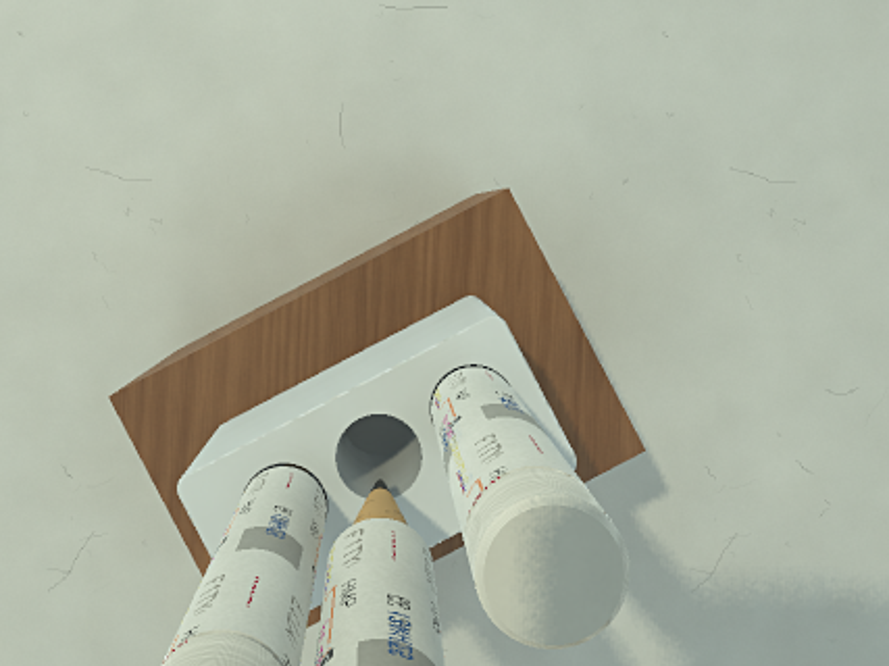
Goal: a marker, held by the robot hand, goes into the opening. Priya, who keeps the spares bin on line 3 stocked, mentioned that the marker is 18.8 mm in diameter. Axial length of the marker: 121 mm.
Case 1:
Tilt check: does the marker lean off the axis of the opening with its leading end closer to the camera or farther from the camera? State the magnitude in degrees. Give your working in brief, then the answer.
If it were straight, the marker would be seen about 18° from end-on
It's seen about 23° from end-on
Its rear end leans 23 - 18 = 5° farther from the camera, so its leading end points closer to the camera
=> Closer, 5 degrees
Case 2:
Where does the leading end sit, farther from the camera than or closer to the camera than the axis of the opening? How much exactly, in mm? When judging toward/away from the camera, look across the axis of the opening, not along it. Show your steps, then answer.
Leading end at x=380, y=483, opening at x=378, y=457
Gap along the axis ≈ 1.2 mm
Pushed straight in, it lands at x=380, y=481
Its miss has a component of 24.3 px farther from the camera
Scale that way ≈ 4.51 px/mm
Offset = 24.3 / 4.51 = 5.4 mm
=> Farther, 5.4 mm
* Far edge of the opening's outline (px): x=378, y=500
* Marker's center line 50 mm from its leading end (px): x=379, y=612
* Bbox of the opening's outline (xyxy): [335, 414, 422, 500]
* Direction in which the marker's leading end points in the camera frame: [0.00, -0.10, 1.00]
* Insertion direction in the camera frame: [0.00, 0.00, 1.00]
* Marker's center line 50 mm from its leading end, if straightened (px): x=380, y=583
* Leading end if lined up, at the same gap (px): x=378, y=458
